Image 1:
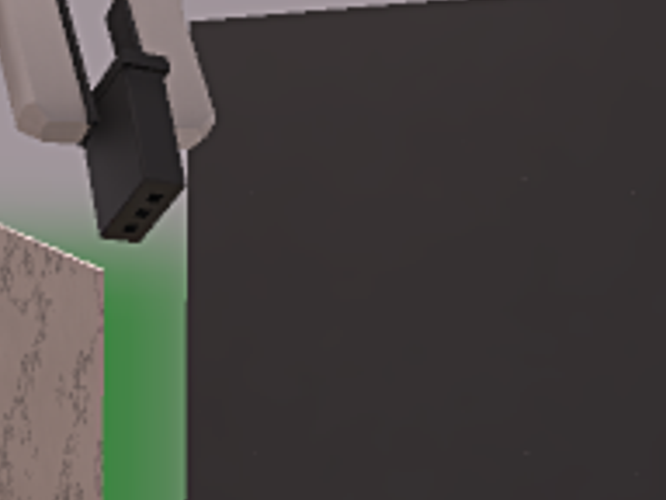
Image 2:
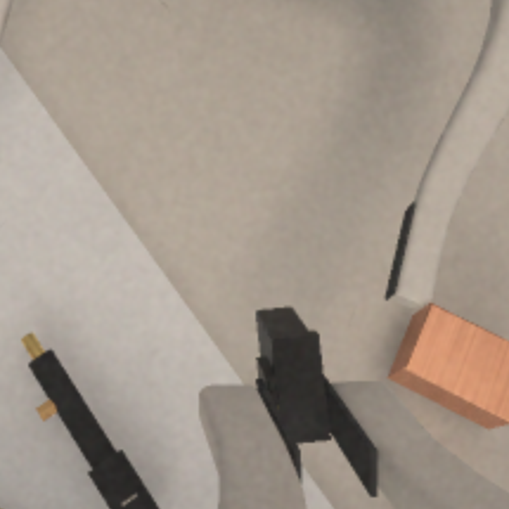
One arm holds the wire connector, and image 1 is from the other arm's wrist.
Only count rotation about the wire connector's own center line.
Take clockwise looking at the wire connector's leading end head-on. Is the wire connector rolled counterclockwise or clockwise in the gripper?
clockwise

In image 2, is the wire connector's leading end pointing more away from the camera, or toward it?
away

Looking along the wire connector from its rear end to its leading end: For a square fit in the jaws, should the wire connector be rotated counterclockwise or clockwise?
clockwise
